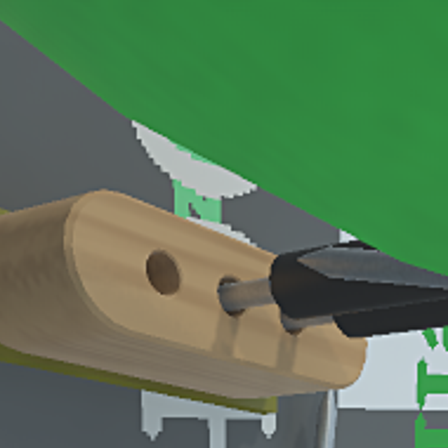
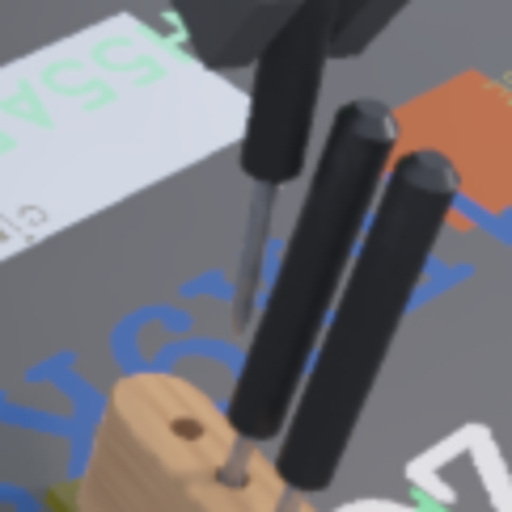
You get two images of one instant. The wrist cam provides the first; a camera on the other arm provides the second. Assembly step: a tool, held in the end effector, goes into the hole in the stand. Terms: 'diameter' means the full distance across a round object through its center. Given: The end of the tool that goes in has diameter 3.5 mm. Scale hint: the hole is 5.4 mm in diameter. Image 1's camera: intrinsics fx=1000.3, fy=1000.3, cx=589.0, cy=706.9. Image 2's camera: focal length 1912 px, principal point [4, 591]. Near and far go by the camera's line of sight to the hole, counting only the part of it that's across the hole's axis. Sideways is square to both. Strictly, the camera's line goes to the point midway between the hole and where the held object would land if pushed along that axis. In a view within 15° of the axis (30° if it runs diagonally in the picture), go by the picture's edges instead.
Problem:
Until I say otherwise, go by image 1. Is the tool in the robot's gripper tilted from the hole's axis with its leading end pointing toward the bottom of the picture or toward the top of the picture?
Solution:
Up
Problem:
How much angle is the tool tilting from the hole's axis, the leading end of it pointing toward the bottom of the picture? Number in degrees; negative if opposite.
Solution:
-10.4
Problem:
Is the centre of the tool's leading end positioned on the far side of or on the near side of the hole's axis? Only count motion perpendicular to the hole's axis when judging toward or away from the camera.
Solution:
Far side
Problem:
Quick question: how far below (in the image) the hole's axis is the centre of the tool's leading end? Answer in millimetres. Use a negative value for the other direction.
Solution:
1
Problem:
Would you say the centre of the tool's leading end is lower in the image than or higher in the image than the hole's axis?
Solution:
Lower
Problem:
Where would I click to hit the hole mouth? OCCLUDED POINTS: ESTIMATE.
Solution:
[164, 273]
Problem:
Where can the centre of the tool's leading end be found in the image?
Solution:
[299, 259]
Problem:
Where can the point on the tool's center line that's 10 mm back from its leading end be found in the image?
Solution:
[361, 264]
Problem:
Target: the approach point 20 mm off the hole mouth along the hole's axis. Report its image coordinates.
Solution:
[277, 252]
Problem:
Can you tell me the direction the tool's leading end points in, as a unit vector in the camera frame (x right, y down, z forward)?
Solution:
[-0.88, -0.25, 0.41]
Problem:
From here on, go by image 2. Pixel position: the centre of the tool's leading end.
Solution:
[237, 337]
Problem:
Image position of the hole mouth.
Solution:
[186, 427]
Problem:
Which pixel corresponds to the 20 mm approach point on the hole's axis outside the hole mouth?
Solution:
[222, 325]
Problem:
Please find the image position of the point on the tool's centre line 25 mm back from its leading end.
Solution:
[263, 204]
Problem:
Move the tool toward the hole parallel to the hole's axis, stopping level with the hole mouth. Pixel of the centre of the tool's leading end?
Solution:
[199, 441]
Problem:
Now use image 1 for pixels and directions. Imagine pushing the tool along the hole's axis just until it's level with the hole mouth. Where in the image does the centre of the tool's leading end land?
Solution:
[185, 280]
